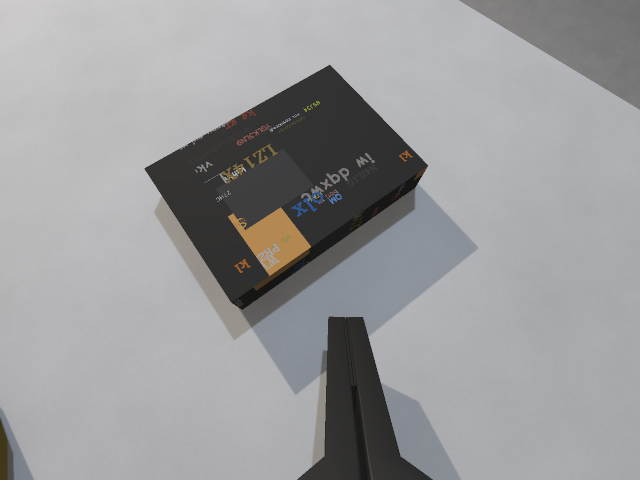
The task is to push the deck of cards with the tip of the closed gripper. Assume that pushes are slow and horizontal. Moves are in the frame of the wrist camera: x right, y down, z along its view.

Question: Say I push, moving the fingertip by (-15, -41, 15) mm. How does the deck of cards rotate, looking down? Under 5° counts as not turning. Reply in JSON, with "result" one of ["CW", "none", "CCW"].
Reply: {"result": "none"}
